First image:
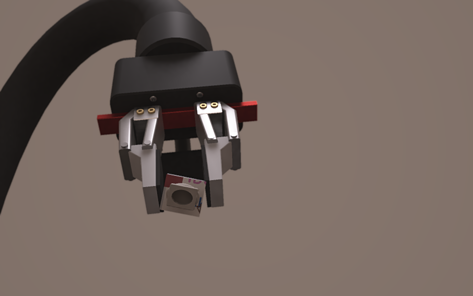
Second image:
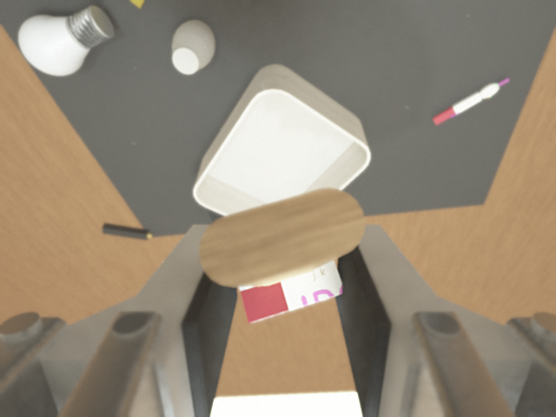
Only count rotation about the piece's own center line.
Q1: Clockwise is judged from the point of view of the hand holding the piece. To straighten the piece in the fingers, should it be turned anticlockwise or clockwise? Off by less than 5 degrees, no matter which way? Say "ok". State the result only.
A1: Clockwise
